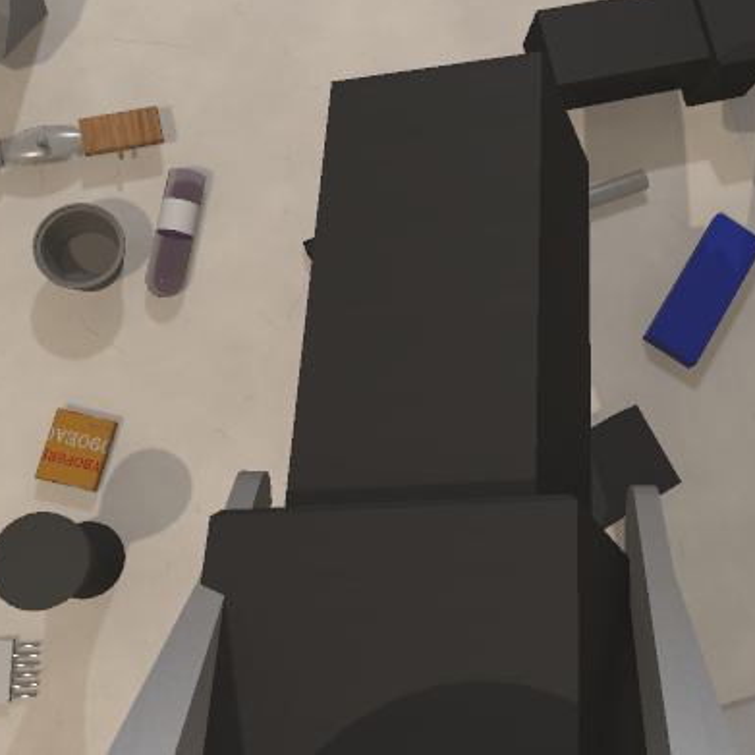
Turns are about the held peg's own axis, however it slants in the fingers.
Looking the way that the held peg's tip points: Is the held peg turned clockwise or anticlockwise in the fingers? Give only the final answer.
anticlockwise
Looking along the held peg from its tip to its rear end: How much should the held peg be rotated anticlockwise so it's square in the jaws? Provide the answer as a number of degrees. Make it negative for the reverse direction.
17
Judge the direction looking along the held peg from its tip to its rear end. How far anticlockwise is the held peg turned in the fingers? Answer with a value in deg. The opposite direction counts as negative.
-17
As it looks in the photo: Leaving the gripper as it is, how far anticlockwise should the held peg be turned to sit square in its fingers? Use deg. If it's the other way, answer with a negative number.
-17
